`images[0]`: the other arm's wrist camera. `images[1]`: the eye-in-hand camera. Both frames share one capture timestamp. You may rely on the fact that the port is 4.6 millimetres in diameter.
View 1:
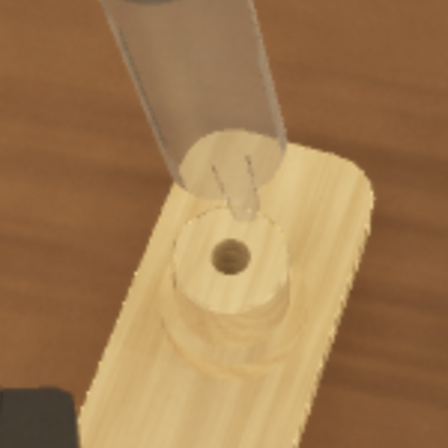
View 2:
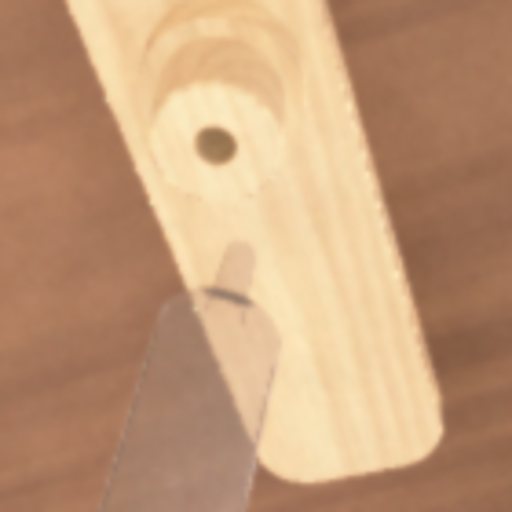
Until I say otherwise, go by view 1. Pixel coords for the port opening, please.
(230, 256)
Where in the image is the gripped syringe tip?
(246, 210)
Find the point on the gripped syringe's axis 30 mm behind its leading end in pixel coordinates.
(188, 33)
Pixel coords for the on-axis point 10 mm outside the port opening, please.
(227, 213)
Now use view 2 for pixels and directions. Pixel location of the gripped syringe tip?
(241, 252)
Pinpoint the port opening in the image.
(215, 146)
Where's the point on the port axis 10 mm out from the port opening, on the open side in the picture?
(207, 199)
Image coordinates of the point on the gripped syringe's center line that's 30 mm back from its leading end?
(180, 480)
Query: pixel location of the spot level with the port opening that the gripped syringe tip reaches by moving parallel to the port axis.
(250, 161)
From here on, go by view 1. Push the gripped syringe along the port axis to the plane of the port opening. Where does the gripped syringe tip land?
(248, 283)
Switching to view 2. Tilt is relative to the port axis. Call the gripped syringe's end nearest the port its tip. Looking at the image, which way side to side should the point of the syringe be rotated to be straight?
Left
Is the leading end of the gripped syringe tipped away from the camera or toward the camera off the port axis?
toward
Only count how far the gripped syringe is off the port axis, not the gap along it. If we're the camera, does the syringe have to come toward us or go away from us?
toward us
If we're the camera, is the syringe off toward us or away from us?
away from us
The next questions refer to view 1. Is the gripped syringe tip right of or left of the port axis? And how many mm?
right, 1.9 mm
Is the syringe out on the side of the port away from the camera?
No
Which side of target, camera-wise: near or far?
Near.
